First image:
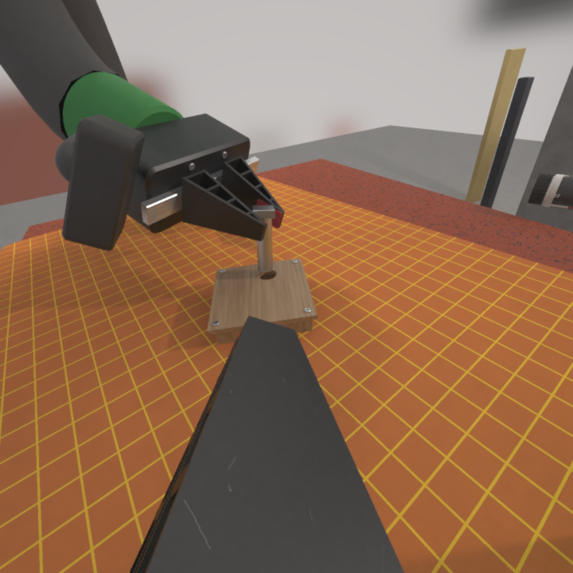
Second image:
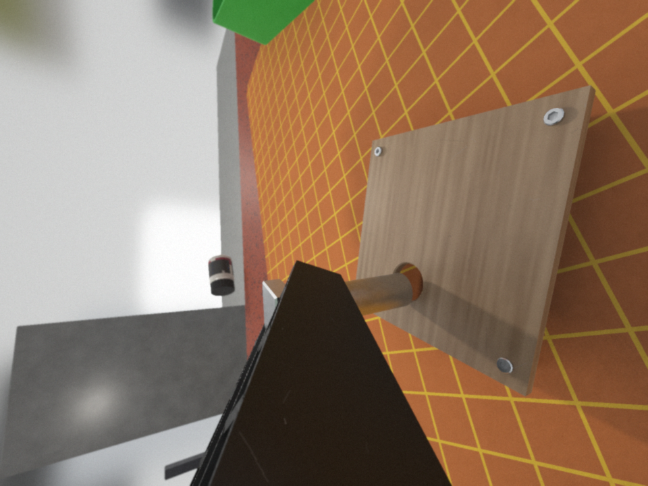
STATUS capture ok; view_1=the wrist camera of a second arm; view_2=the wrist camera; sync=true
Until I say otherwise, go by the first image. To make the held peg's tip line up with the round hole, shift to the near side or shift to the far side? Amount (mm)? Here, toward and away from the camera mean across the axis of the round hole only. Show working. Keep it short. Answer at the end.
The first image: leading end at (265,269), round hole at (267,274)
The second image: leading end at (400,289), round hole at (406,282)
Let g be the gap along the axis, d the offset away from the first image's camera, and s the offset to the right in the first image
s ≈ -0.9 mm
In the first image it looks 4.5 mm out along the axis: 0.84 g + 0.54 d = 4.5
In the second image it looks 2.5 mm across the axis (down is positive): 0.96 d - 0.29 s = 2.5
Solving: g = 3.9 mm, d = 2.3 mm
Answer: Near side, 2.3 mm

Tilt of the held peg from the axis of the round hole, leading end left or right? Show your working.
Leading end at (265,269)
30 mm back along its center line: (264,232)
If it were straight, that would be at (259,234)
The difference has a component of 4.6 px right
At about 1.35 px/mm, that's 4.6 / 1.35 = 3.4 mm
Its tail end leans asin(3.4 / 30) = 7° that way, so its leading end points left
Answer: Left

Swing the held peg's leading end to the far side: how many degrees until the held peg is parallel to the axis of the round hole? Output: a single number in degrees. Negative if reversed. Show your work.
If it were straight, the held peg would be seen about 58° from end-on
It's seen about 65° from end-on
Its tail end leans 65 - 58 = 7° to the far side, so its leading end points to the near side
Answer: +7
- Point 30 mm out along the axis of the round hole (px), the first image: (262,240)
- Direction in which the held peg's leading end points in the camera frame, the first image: [0.00, 0.88, 0.47]
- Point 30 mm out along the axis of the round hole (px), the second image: (341,286)
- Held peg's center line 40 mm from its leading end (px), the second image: (297,309)
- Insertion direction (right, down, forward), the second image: [0.85, 0.02, 0.53]
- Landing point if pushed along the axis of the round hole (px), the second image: (407,288)
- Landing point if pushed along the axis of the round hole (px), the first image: (266,273)

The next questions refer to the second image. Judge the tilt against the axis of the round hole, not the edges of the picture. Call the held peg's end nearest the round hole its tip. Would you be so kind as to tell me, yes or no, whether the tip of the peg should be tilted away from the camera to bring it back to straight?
Yes
